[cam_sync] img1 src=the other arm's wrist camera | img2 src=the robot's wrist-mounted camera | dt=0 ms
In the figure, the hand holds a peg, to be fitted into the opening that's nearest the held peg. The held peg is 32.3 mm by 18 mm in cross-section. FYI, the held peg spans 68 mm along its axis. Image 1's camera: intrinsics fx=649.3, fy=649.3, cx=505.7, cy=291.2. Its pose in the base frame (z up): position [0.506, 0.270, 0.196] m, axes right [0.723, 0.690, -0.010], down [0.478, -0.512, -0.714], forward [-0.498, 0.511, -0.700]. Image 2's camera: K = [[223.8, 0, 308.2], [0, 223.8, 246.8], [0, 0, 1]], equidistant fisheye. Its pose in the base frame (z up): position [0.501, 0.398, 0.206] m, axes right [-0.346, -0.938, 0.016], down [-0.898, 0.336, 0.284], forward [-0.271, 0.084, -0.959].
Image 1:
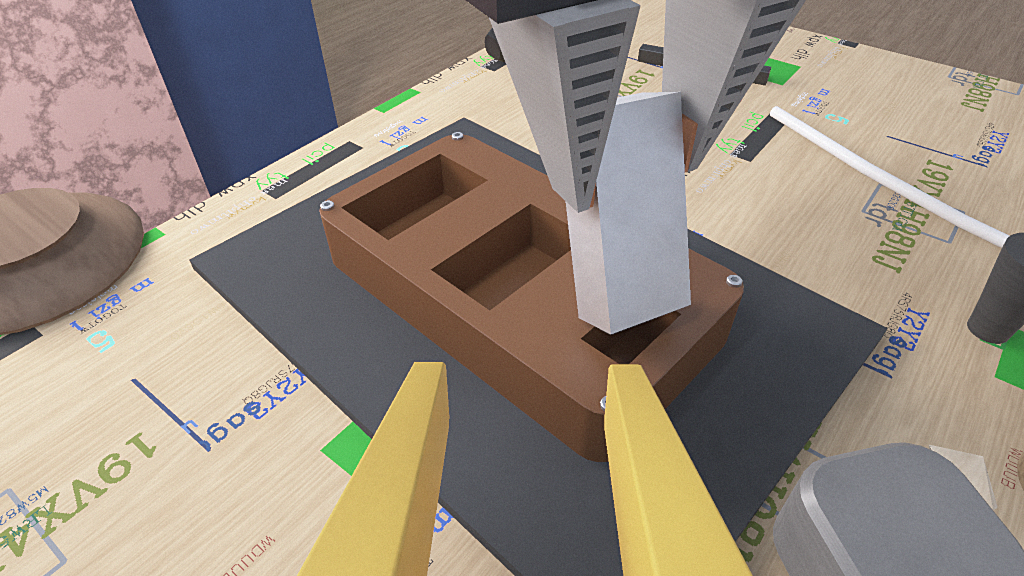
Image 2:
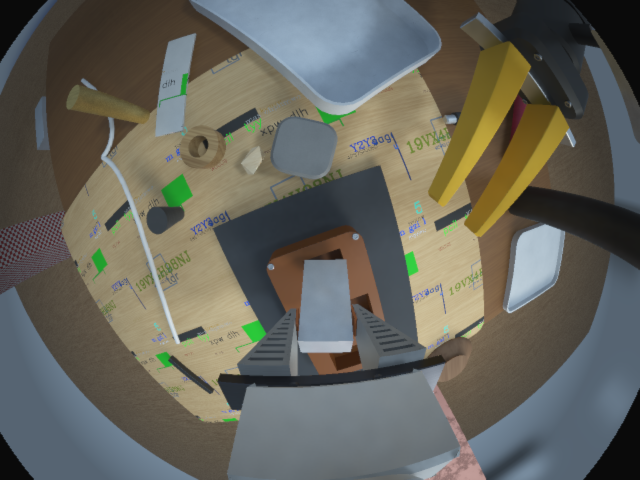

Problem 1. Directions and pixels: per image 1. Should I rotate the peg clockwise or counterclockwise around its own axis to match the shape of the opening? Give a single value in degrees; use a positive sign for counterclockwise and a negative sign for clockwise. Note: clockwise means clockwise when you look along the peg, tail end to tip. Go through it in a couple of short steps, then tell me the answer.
Across its tip, its midline runs from [594, 325] to [672, 297]
Matched to the opening, that would run from [604, 329] to [661, 294]
So it's rolled about 17° clockwise
Final answer: 17
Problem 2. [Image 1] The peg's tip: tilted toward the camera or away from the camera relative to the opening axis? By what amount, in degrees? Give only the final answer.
Toward, 22°
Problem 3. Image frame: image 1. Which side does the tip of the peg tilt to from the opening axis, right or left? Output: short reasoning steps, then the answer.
Tip at [634, 311]
50 mm back along its center line: [622, 160]
If it were straight, that would be at [657, 186]
The difference has a component of 40.9 px left
At about 3.49 px/mm, that's 40.9 / 3.49 = 11.7 mm
Its tail end leans asin(11.7 / 50) = 14° that way, so its tip points right
Final answer: Right
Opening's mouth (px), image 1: [631, 326]
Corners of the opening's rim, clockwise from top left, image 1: [580, 338], [637, 288], [681, 314], [625, 368]
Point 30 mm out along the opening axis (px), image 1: [644, 259]
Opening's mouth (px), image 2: [324, 264]
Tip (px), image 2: [325, 267]
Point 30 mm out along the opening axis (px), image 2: [328, 279]
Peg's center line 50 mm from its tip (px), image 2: [325, 322]
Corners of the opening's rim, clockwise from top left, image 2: [302, 261], [339, 248], [346, 267], [310, 280]
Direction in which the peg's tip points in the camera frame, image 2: [0.05, -0.66, 0.75]
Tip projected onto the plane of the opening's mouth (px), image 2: [324, 264]
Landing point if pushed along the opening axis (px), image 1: [631, 326]
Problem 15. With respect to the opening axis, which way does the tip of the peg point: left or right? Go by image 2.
Right
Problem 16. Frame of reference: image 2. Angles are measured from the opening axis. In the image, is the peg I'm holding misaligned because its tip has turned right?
Yes
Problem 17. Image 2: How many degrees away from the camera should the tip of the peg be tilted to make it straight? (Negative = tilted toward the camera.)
24°
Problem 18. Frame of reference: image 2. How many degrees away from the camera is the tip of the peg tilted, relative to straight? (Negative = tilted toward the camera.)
-24°
